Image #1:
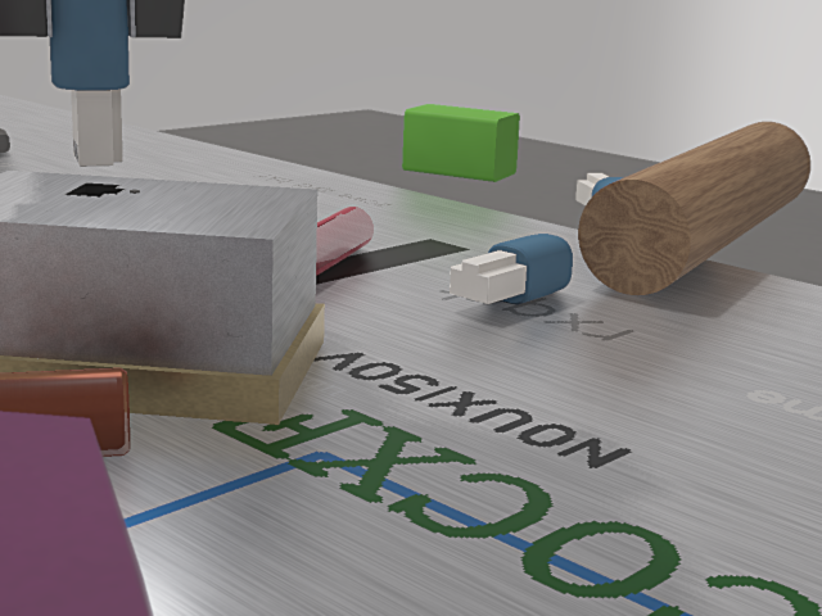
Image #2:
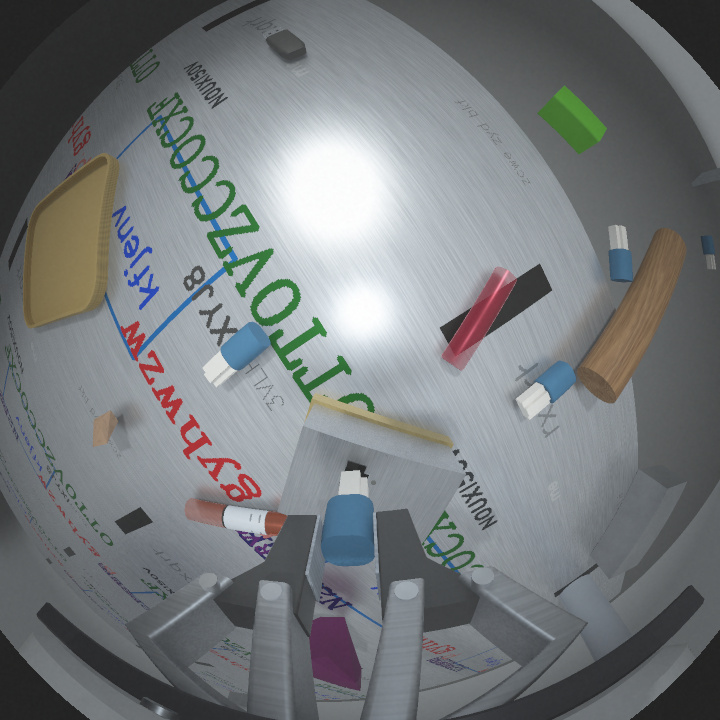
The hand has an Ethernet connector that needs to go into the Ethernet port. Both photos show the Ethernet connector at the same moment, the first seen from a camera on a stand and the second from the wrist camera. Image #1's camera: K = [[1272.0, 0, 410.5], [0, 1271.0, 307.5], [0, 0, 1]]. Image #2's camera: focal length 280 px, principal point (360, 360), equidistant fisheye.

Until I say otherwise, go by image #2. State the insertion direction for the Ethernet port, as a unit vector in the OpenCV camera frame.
[0.01, -0.18, 0.98]
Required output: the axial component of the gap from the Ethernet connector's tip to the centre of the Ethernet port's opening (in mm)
5.8 mm
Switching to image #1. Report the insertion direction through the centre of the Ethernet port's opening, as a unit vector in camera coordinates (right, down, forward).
[-0.04, 0.96, 0.29]
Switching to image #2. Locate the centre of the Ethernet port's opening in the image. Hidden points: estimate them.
(352, 476)
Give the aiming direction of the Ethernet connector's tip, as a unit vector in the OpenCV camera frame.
[0.01, -0.18, 0.98]
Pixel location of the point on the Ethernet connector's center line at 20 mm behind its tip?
(350, 520)
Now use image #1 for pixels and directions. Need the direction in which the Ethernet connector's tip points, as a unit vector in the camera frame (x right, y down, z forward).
[-0.04, 0.95, 0.30]
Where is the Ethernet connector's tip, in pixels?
(93, 160)
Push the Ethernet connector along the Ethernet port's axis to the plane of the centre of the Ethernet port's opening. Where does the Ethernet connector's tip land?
(94, 189)
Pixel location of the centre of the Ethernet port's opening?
(92, 189)
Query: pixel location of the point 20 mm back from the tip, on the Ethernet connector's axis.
(89, 59)
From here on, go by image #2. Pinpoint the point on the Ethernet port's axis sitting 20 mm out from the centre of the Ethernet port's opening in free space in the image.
(350, 509)
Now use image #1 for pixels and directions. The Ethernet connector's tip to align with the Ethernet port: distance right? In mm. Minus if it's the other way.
-0.3
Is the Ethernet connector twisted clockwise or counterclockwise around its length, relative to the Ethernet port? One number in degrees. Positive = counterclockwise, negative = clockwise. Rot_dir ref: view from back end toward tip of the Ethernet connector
26
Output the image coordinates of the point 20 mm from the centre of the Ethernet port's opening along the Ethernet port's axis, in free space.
(89, 89)
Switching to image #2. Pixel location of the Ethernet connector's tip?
(352, 483)
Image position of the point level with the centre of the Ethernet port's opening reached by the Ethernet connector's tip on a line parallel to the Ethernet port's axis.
(353, 474)
